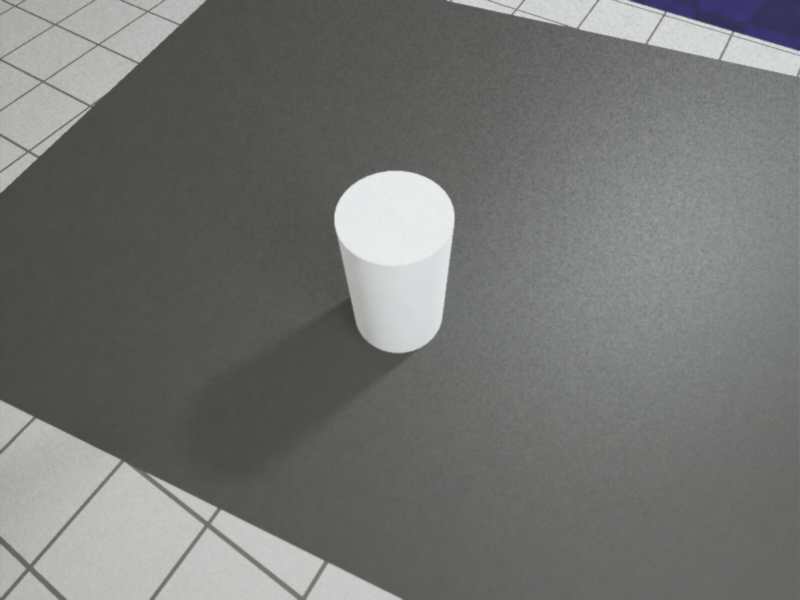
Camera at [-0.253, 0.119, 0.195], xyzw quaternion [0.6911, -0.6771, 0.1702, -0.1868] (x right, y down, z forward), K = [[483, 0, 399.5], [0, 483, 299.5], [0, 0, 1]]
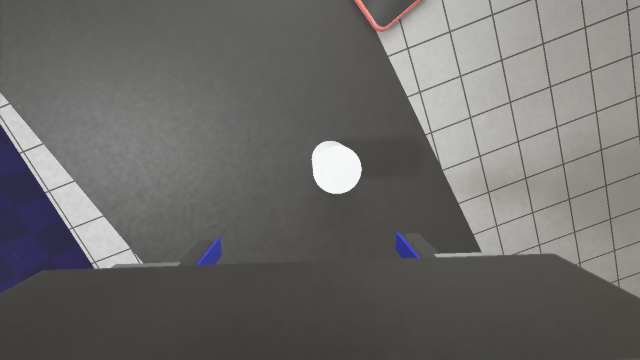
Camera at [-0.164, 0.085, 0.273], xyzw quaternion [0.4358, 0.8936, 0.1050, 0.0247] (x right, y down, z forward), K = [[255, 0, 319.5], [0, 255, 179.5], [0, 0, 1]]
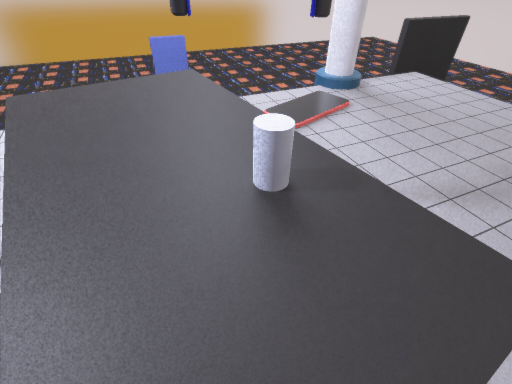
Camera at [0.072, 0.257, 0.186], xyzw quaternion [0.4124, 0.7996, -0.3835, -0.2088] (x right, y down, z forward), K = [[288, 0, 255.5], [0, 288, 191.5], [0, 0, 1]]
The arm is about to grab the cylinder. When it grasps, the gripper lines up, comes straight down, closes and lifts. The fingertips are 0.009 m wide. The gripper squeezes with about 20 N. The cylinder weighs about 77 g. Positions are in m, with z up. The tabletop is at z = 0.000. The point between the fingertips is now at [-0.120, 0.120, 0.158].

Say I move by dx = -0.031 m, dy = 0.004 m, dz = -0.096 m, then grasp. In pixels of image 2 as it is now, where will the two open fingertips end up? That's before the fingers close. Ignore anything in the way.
[285, 168] and [385, 166]

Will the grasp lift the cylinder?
Yes.

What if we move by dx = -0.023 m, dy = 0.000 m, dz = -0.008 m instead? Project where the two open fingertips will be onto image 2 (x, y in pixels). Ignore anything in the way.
[252, 204] and [419, 201]

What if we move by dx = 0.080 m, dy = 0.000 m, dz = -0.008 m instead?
[144, 345] and [298, 338]

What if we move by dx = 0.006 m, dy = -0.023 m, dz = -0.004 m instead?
[177, 225] and [351, 220]

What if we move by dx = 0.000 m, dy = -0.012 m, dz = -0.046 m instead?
[229, 202] and [359, 200]

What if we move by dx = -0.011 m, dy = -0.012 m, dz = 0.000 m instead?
[212, 214] and [392, 209]

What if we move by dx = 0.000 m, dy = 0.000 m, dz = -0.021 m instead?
[233, 229] and [383, 225]

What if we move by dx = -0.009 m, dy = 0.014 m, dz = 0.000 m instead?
[256, 249] and [428, 243]

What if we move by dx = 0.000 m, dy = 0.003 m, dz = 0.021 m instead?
[211, 274] and [418, 267]
